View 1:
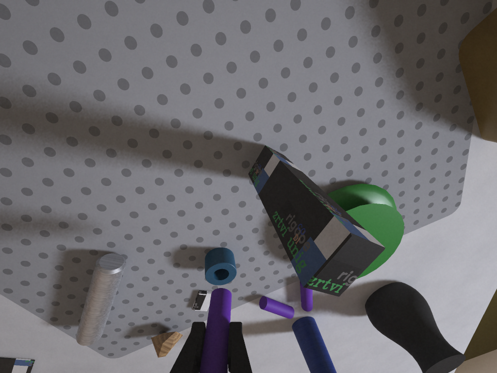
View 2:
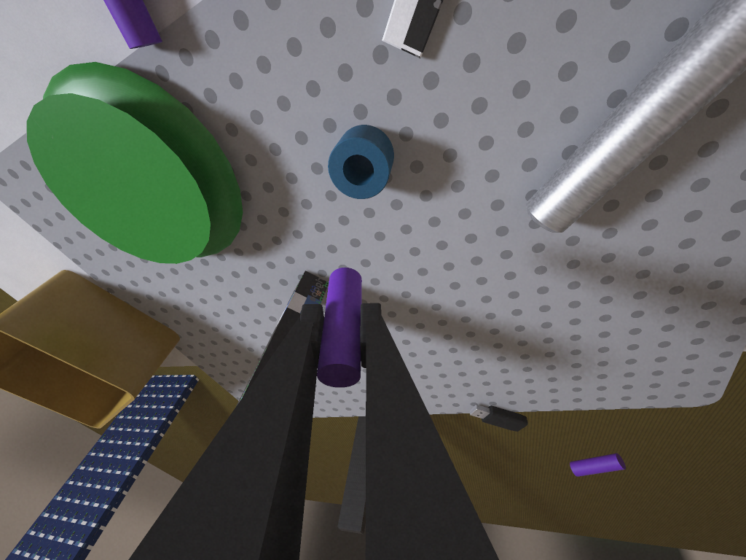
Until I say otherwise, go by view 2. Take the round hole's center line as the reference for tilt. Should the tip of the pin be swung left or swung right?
It should be swung right.

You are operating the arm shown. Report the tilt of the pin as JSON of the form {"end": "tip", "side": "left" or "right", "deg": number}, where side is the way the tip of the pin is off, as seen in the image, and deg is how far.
{"end": "tip", "side": "left", "deg": 9}

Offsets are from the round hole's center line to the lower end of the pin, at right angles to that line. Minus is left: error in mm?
11 mm

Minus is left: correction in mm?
-11 mm

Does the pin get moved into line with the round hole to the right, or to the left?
left

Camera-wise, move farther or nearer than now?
Nearer

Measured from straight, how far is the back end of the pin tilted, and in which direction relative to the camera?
4°, toward the camera

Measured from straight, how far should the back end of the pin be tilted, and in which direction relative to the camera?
4°, away from the camera
